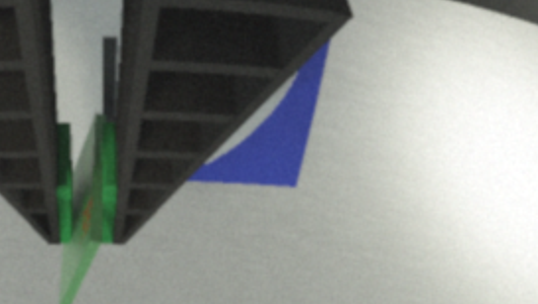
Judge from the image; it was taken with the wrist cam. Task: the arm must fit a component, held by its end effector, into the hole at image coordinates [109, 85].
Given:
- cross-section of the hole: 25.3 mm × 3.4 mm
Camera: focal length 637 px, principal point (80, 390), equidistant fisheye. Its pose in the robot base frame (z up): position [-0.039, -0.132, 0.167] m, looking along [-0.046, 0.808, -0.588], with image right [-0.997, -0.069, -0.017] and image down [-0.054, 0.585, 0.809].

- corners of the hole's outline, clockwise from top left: (102, 36), (118, 36), (116, 130), (102, 130)
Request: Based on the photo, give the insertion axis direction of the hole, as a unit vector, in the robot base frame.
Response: [0.00, 0.00, -1.00]
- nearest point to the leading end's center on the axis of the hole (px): (111, 134)
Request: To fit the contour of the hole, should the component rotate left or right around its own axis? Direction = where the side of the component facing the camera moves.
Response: left
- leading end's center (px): (85, 152)
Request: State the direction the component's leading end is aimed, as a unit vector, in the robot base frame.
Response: [-0.01, -0.23, -0.97]
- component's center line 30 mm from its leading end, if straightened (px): (83, 244)
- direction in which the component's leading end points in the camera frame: [0.04, -0.92, 0.38]
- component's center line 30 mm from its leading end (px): (78, 270)
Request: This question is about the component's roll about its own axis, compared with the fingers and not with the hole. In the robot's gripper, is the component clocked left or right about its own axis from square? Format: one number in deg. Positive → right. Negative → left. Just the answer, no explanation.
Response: 15
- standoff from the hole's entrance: 23.1 mm
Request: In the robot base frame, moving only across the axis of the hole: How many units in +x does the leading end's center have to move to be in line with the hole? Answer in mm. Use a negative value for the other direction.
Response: -5.1
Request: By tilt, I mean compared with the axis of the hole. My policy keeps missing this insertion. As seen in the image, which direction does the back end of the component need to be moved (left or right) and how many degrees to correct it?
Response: Right, 2 degrees
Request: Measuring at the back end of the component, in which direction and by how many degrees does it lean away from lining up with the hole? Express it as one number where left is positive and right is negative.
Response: +2°
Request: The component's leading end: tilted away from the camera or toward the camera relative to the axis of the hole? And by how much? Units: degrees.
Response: toward, 13°
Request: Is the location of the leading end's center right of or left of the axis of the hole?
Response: left
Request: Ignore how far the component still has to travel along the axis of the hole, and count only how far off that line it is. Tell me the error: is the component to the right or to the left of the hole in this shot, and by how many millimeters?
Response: To the left, 5.5 millimeters
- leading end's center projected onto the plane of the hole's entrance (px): (86, 101)
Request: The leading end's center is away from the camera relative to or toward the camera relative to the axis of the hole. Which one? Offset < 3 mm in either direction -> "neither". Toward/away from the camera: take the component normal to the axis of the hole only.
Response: away
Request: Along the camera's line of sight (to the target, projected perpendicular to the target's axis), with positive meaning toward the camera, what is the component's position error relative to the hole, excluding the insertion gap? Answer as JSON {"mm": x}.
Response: {"mm": -4.6}
